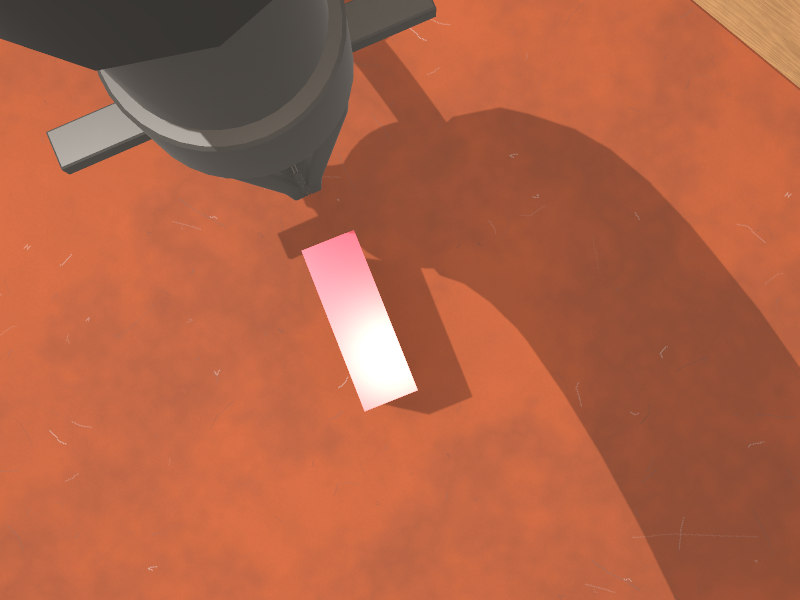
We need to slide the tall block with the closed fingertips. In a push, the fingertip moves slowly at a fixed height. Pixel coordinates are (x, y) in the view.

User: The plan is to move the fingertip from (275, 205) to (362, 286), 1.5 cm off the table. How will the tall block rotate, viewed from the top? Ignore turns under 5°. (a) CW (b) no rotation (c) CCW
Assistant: a
